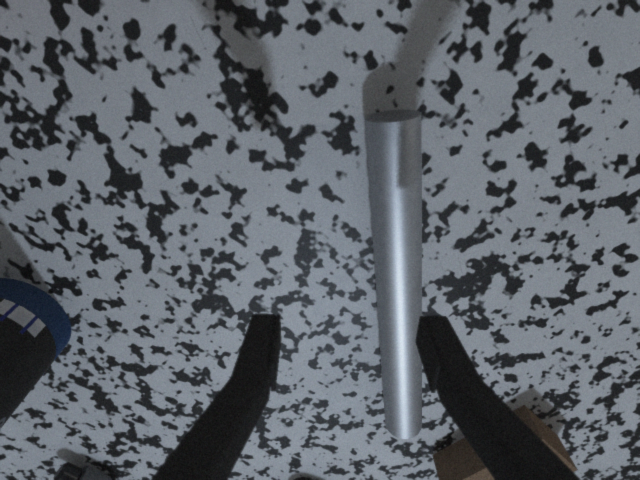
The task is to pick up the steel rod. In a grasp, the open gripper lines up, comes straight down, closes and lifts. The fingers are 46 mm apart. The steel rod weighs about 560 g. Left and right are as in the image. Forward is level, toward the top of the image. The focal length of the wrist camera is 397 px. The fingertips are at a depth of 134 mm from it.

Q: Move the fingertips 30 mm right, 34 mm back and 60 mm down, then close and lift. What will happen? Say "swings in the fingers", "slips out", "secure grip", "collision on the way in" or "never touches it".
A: secure grip

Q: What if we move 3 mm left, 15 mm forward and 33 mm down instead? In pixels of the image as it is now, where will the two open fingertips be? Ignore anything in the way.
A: (278, 242) and (395, 244)

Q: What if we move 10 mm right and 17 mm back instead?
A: (311, 363) and (439, 365)

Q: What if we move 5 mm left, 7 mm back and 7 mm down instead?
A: (268, 329) and (396, 330)

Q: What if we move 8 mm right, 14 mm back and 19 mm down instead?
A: (306, 322) and (422, 324)

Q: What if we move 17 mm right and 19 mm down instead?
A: (331, 293) and (452, 295)

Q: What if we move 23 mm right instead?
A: (348, 327) and (484, 328)

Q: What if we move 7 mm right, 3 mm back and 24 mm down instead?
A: (305, 291) and (421, 293)
